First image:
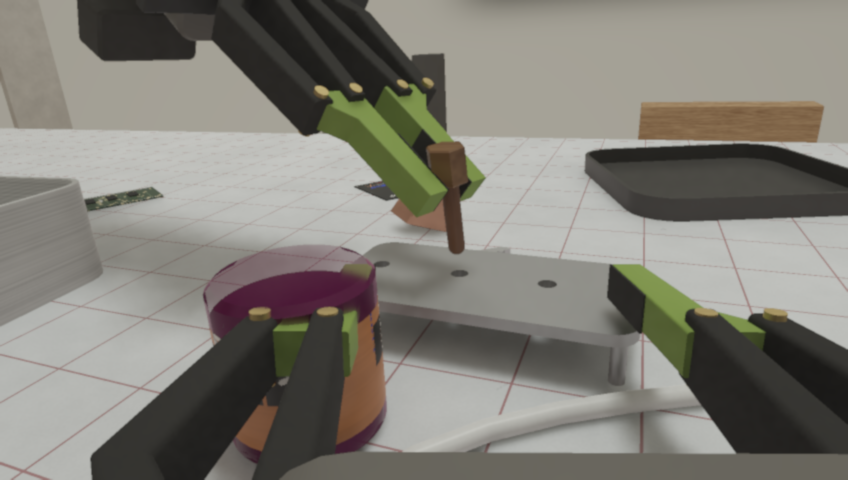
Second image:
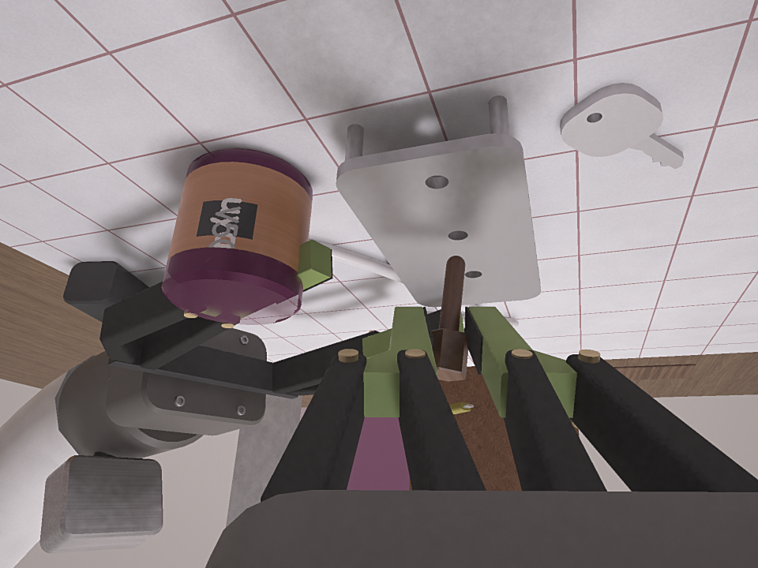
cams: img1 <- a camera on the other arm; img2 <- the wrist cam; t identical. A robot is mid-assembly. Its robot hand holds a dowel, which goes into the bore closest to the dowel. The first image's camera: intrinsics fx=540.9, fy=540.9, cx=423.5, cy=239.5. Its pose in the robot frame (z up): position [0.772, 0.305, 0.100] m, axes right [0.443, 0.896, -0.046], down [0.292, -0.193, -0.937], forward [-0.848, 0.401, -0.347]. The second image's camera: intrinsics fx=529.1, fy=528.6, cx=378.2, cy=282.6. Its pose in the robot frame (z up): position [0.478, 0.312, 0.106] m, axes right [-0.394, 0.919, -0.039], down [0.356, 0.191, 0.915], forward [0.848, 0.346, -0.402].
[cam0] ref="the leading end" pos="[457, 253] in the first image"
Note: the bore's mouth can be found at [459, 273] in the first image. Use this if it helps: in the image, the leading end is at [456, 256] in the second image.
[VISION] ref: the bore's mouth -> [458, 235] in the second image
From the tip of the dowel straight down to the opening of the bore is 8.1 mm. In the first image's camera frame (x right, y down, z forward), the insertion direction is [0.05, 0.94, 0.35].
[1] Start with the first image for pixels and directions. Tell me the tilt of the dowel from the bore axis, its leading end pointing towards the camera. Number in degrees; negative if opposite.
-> -5.0
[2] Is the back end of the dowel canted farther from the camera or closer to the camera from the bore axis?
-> closer
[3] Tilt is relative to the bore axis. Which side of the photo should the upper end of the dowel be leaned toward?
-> The right.
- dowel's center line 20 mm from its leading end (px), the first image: [451, 202]
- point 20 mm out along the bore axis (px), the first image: [458, 222]
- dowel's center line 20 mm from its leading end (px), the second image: [450, 312]
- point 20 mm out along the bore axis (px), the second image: [459, 290]
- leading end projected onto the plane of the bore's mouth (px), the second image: [456, 235]
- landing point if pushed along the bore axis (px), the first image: [458, 273]
